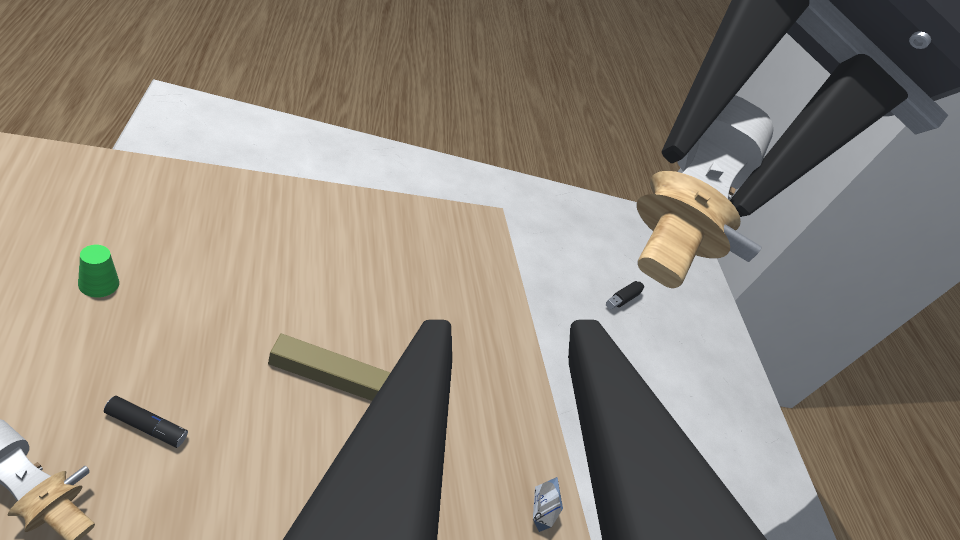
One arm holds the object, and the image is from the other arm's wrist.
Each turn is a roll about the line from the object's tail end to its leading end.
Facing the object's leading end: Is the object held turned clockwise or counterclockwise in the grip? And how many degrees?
counterclockwise, 13°
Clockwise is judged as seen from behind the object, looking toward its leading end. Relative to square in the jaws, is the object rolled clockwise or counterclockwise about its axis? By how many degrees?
clockwise, 13°
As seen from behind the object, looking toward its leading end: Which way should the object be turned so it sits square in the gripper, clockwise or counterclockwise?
counterclockwise
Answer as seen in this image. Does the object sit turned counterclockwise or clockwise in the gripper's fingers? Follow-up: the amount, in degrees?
counterclockwise, 13°
